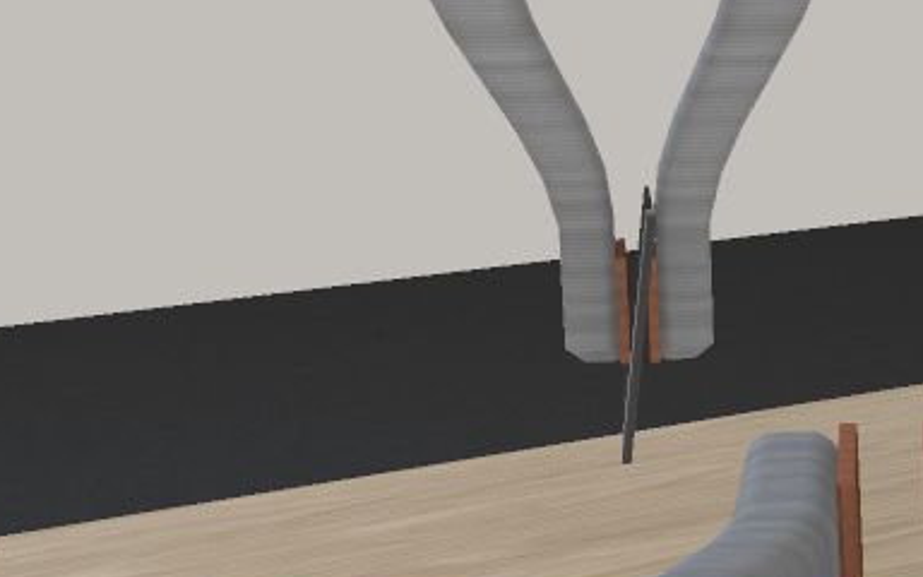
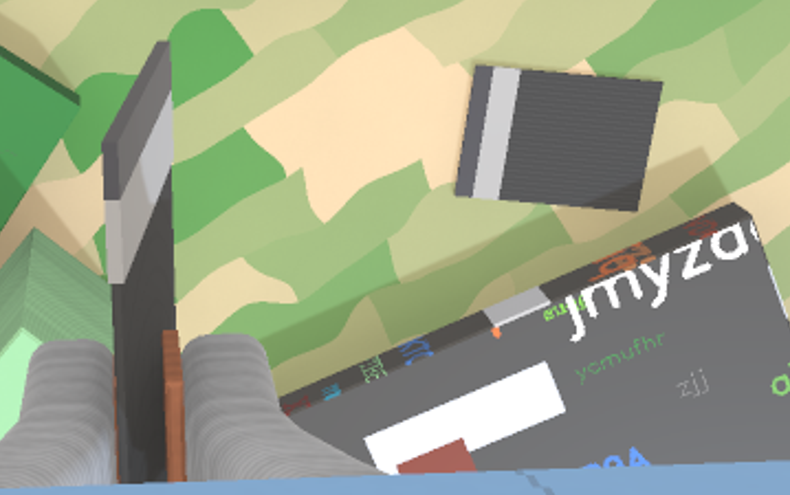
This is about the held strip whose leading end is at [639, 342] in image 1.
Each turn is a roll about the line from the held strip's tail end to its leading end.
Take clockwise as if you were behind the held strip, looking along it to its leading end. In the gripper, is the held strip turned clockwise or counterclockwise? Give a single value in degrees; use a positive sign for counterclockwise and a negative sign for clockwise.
+8
